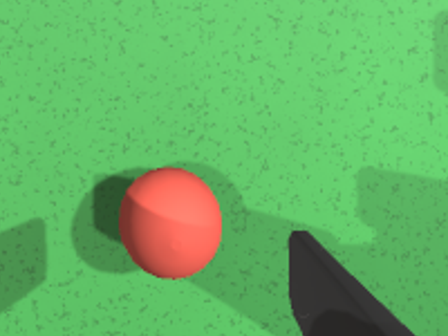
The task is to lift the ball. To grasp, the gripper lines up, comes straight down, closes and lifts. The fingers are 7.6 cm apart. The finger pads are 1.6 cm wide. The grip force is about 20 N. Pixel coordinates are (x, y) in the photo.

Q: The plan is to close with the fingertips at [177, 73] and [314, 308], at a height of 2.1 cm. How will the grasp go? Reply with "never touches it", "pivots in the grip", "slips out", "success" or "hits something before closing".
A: never touches it
